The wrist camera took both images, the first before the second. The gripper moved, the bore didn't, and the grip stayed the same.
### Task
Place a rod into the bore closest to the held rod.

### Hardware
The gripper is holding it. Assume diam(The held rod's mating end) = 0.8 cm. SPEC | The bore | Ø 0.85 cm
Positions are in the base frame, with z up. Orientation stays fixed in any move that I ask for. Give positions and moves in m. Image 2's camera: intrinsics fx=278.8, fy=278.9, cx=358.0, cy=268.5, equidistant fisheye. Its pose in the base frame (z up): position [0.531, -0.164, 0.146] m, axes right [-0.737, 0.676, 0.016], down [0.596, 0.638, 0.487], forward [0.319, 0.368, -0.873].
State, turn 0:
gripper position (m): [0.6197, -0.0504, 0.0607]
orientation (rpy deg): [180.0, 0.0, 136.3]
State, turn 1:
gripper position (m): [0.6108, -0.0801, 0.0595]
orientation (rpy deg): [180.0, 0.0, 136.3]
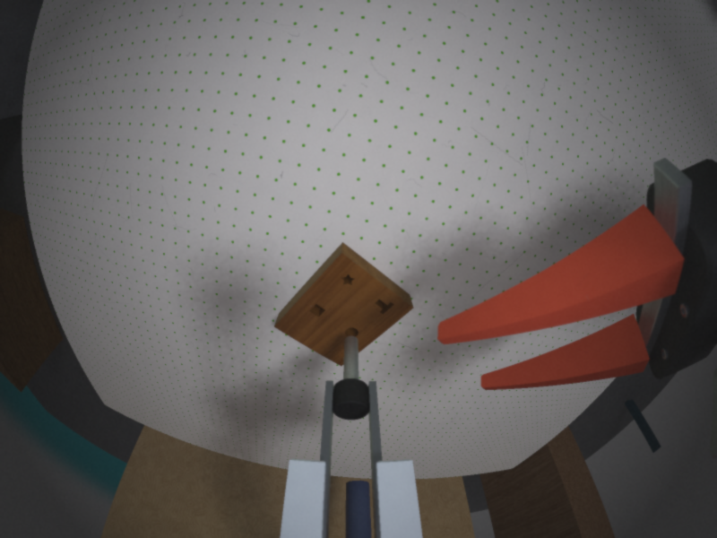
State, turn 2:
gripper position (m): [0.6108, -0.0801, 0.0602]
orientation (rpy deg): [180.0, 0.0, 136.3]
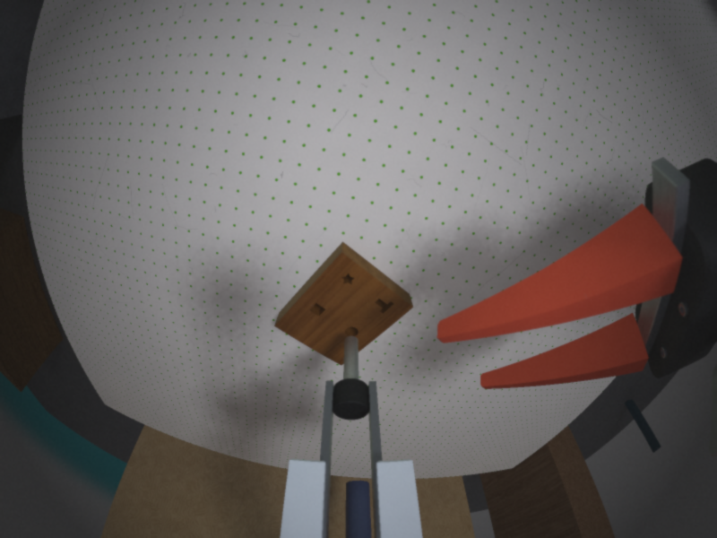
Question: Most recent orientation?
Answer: [180.0, 0.0, 136.3]
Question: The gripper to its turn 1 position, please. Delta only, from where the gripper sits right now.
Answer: [0.0000, 0.0000, -0.0007]
